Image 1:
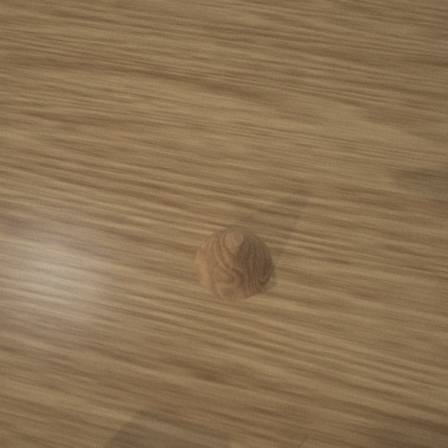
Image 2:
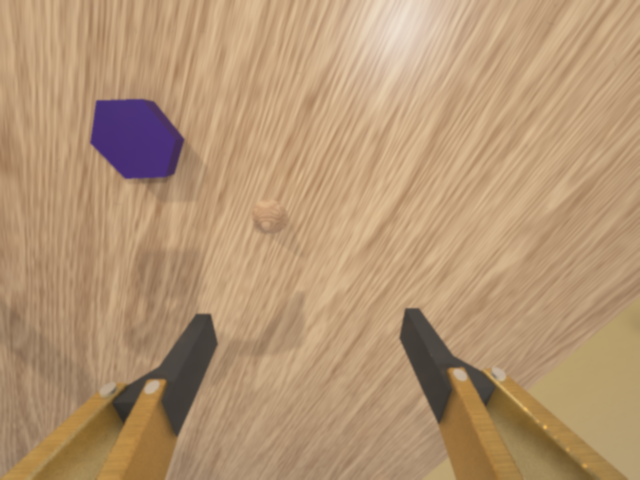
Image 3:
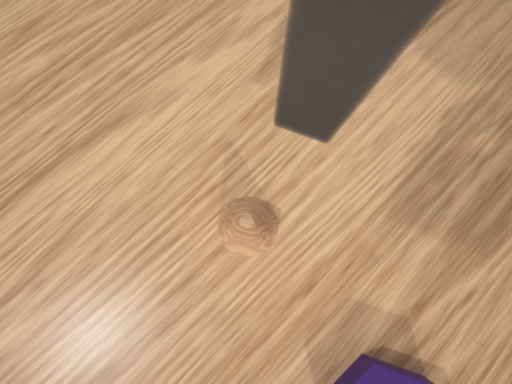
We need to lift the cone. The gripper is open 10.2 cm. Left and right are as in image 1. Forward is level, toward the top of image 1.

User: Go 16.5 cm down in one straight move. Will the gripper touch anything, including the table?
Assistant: Yes
